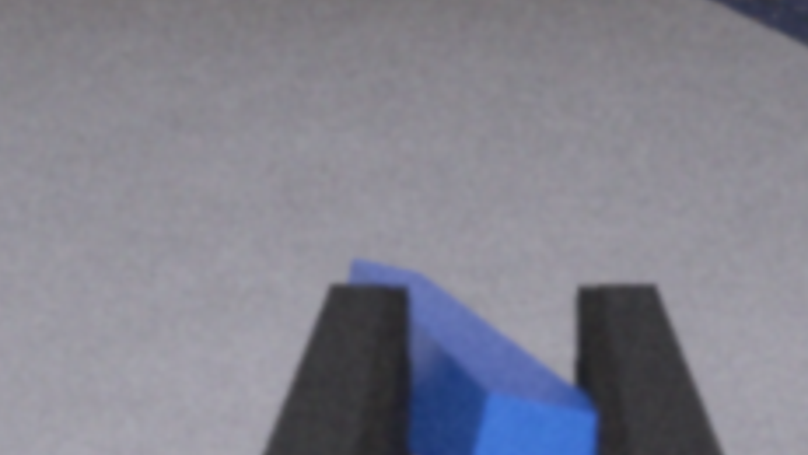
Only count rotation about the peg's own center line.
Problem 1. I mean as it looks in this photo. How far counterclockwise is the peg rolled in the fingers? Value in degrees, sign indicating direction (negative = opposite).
-14
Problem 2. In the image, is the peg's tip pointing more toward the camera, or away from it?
Away
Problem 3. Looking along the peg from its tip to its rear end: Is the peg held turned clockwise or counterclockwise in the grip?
Counterclockwise
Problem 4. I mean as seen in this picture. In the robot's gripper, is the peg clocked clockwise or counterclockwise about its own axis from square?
Clockwise
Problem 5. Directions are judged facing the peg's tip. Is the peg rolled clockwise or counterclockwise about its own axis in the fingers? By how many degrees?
14 deg counterclockwise
